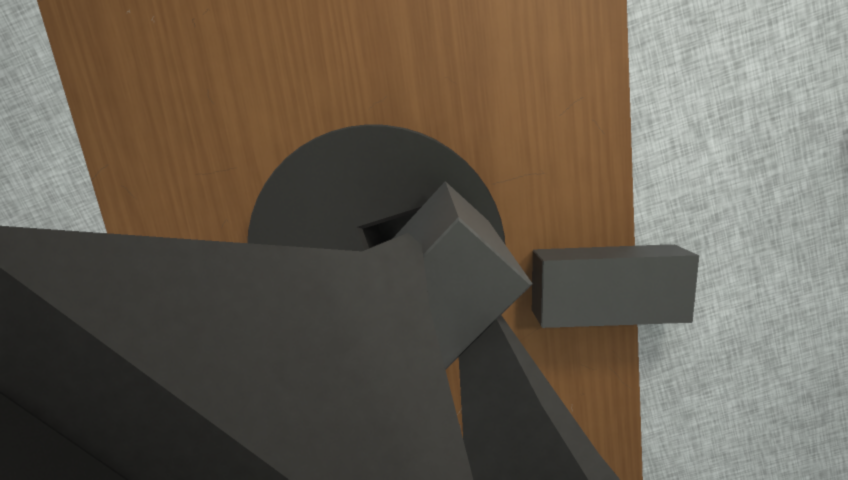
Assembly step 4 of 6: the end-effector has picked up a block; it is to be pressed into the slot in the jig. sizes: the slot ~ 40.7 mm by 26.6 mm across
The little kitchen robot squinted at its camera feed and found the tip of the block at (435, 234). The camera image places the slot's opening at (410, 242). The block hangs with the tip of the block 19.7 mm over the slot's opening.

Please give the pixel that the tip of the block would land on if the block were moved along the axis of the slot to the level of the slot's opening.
(434, 225)
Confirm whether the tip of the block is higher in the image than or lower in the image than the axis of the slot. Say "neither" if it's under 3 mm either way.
higher
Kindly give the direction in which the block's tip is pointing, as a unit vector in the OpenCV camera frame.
[0.01, -0.23, 0.97]
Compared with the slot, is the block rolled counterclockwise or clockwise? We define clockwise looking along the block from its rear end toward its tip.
counterclockwise
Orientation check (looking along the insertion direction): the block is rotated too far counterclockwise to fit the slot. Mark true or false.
True
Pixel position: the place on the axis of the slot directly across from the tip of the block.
(408, 253)
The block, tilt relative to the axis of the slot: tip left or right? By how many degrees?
0.0°
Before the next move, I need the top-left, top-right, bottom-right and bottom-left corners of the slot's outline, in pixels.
(361, 229), (442, 204), (458, 255), (379, 279)
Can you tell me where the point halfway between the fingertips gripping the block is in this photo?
(439, 289)
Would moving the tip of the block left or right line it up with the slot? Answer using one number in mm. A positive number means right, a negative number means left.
-11.8
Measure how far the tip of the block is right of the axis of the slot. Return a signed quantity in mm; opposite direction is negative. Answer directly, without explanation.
11.8
